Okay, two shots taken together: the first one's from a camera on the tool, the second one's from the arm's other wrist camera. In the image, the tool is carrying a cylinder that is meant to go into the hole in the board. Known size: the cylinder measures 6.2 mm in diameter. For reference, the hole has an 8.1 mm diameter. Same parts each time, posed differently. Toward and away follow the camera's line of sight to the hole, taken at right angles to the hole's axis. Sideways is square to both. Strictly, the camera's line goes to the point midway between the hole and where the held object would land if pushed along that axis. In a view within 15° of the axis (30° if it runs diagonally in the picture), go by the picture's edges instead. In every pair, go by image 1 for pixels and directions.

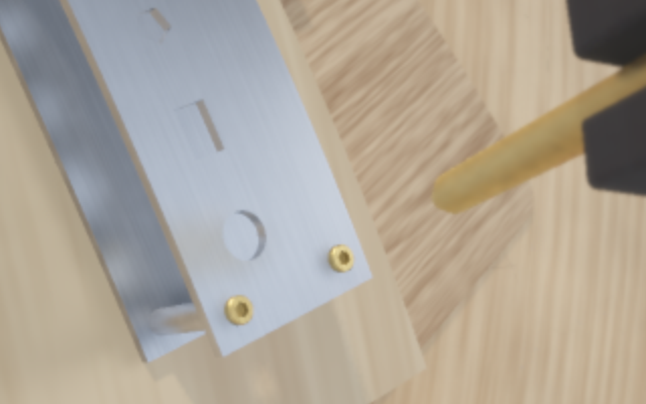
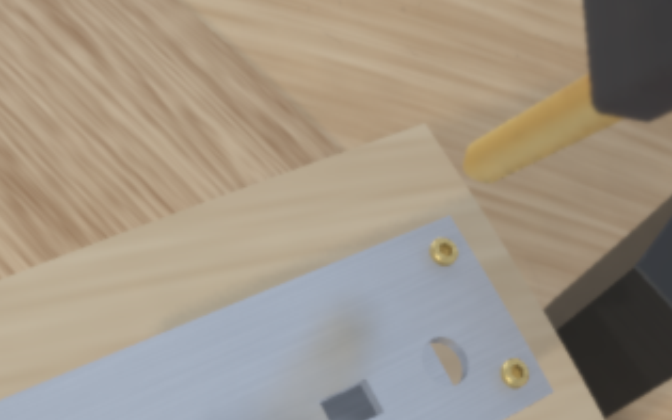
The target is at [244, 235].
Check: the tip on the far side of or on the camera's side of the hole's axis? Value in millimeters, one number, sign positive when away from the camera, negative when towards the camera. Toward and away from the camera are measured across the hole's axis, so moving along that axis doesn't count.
19

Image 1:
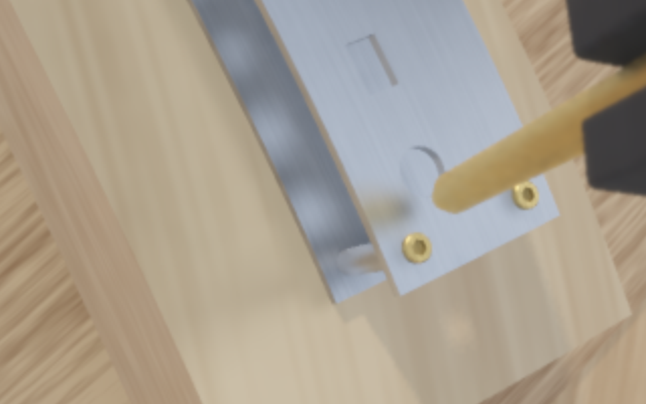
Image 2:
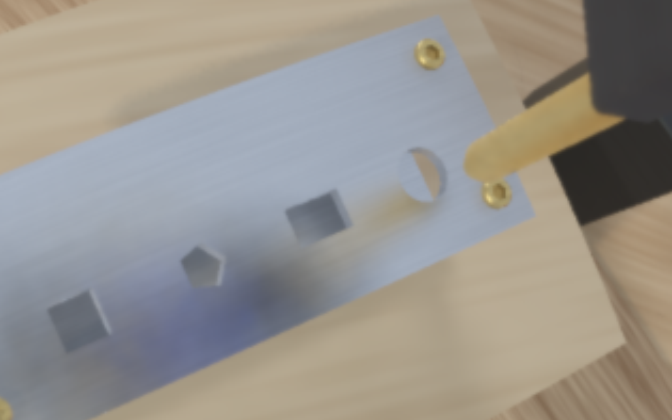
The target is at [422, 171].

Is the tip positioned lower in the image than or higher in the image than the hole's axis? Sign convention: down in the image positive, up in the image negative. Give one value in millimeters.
5

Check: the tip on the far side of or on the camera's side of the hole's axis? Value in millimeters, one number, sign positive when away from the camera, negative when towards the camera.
-2

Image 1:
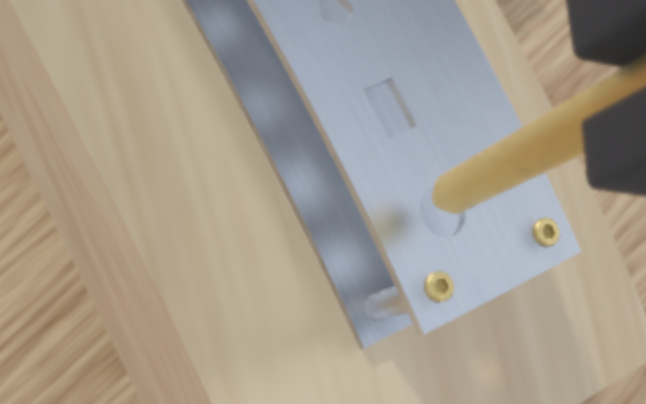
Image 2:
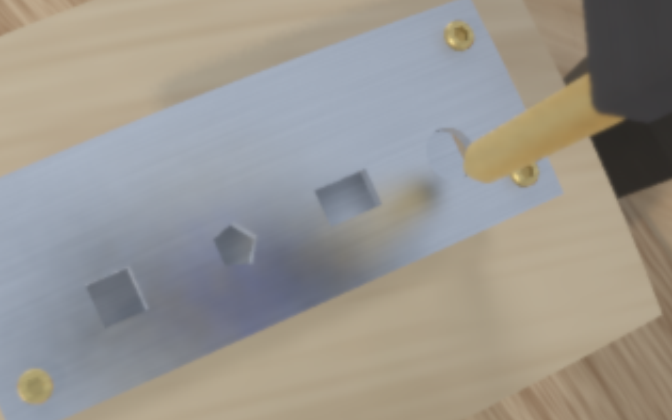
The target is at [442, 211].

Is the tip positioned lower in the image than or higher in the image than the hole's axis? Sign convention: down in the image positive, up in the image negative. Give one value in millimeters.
-2

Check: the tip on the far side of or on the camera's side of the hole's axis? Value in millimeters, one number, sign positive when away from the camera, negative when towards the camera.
-3

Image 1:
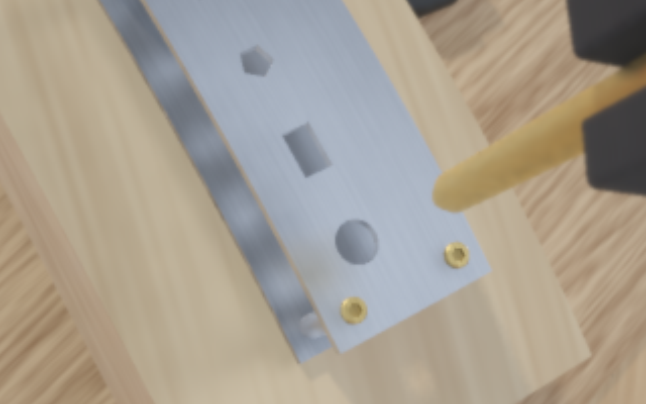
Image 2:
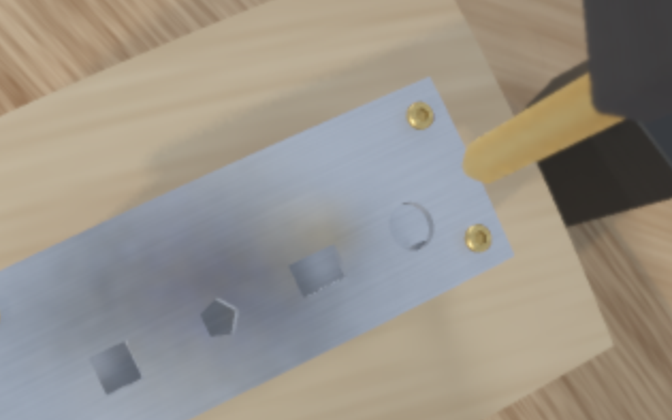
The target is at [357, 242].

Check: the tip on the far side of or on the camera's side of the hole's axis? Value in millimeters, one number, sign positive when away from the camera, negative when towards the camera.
5

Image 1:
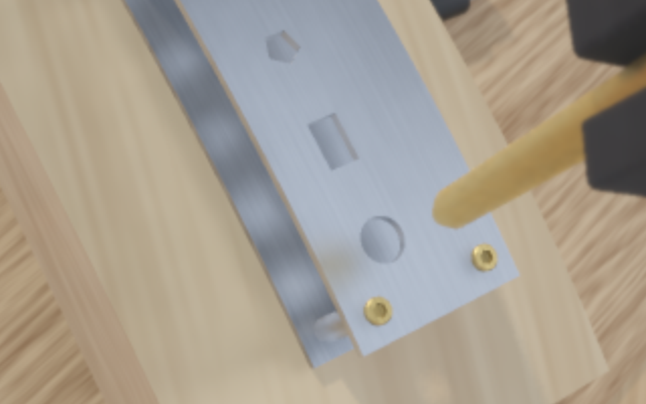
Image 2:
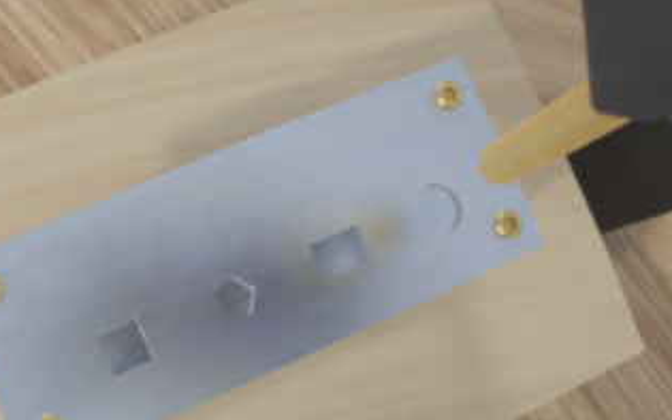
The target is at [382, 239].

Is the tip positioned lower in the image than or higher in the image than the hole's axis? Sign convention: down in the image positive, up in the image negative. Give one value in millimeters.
1

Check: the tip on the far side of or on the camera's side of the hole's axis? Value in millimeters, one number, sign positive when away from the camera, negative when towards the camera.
2
